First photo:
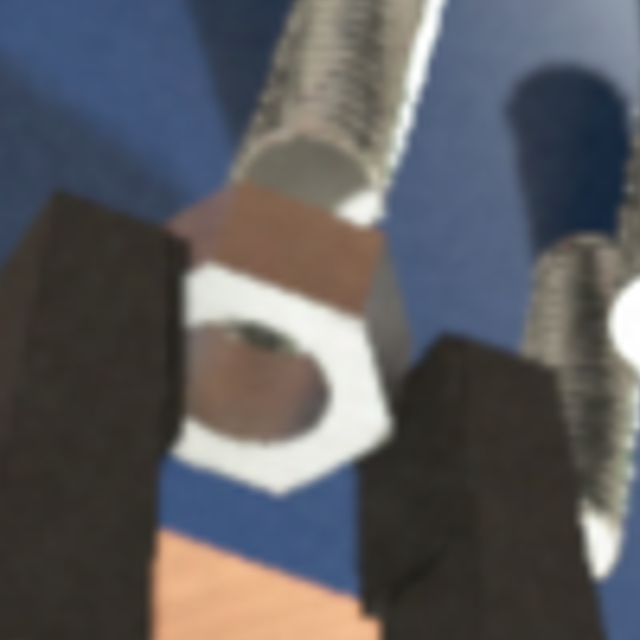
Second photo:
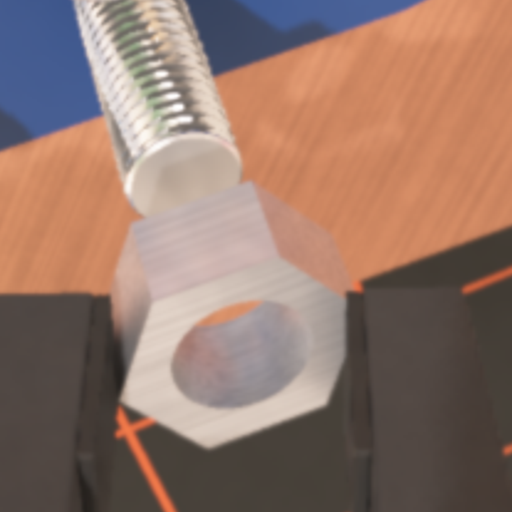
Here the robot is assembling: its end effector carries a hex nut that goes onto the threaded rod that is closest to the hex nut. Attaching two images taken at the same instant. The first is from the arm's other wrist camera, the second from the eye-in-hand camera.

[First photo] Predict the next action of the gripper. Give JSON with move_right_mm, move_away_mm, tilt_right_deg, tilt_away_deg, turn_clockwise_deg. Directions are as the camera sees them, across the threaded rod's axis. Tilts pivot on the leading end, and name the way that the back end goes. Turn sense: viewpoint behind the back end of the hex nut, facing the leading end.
{"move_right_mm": 0.1, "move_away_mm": 0.2, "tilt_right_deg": 0, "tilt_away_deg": 0, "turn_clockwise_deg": 0}
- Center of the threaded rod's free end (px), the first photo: [309, 190]
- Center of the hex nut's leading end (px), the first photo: [275, 291]
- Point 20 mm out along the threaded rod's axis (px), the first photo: [244, 397]
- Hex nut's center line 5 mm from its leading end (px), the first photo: [258, 344]
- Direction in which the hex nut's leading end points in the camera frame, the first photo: [0.22, -0.53, 0.82]
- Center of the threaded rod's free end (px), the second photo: [185, 182]
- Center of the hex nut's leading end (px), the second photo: [216, 273]
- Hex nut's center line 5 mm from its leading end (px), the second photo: [231, 320]
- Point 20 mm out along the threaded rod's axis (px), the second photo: [243, 365]
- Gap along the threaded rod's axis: 11 mm
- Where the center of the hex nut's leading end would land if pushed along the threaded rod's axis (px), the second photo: [187, 183]
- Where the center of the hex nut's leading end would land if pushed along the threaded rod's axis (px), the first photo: [308, 188]
